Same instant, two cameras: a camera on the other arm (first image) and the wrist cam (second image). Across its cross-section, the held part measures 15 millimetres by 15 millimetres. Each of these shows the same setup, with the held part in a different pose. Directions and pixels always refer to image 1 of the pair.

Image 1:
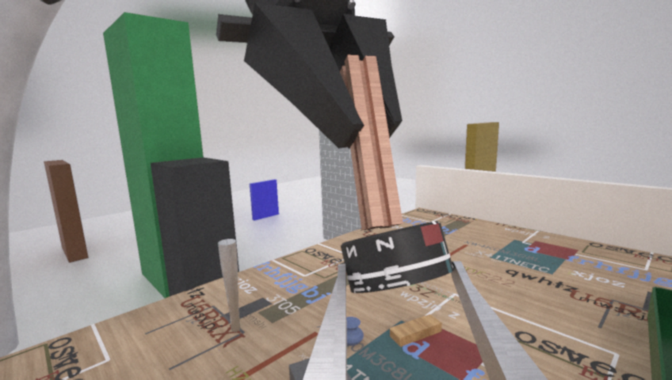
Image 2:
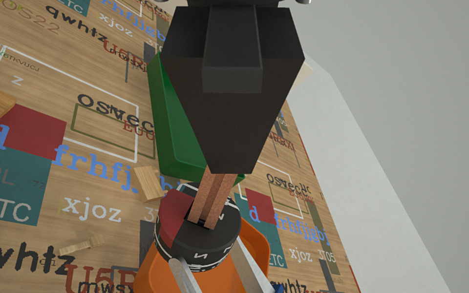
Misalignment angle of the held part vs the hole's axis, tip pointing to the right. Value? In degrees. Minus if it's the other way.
-5
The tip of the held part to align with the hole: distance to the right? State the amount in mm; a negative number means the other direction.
1
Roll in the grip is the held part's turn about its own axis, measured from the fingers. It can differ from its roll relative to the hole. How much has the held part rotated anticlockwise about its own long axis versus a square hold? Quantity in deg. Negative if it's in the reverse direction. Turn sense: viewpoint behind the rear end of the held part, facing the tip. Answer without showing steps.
-13
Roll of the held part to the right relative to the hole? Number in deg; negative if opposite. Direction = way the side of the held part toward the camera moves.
4
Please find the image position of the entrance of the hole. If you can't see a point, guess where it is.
[386, 233]
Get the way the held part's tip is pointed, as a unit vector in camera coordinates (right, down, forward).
[0.12, 0.97, -0.21]
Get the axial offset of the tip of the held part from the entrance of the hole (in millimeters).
3 mm

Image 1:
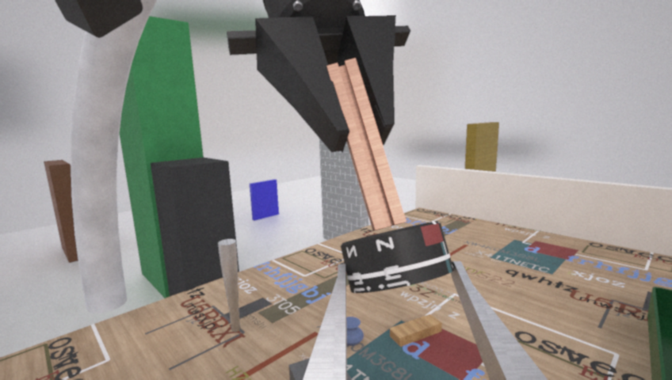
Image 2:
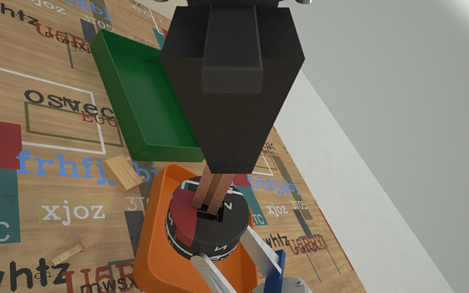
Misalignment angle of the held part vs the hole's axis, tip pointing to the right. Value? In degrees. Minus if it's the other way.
3
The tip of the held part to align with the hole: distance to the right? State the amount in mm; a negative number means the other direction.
-2
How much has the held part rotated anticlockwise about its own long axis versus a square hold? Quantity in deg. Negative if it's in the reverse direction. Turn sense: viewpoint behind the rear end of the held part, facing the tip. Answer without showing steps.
-16
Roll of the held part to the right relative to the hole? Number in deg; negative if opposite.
-12
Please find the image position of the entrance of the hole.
[386, 233]
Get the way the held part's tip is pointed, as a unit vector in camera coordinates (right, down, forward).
[0.27, 0.95, -0.16]
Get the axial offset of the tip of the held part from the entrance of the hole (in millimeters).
3 mm

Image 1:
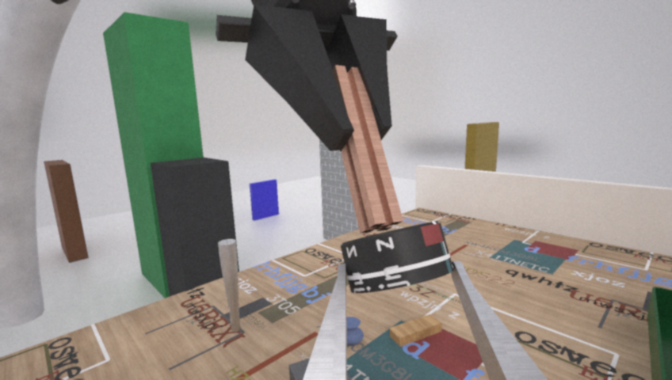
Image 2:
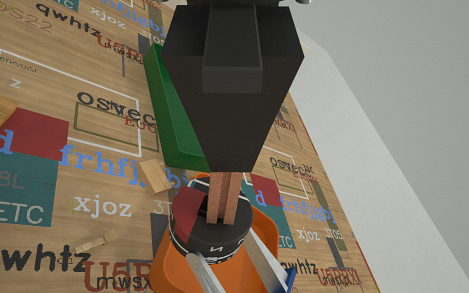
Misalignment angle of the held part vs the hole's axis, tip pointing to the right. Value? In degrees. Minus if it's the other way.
0
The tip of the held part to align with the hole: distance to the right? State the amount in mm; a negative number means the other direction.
1
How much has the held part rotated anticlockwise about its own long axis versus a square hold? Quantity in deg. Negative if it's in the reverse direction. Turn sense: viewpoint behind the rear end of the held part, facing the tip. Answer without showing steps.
0
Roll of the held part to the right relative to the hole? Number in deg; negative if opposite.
14
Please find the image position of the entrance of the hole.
[386, 233]
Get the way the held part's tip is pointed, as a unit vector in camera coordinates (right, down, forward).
[0.20, 0.92, -0.33]
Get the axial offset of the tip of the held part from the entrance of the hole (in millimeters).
3 mm
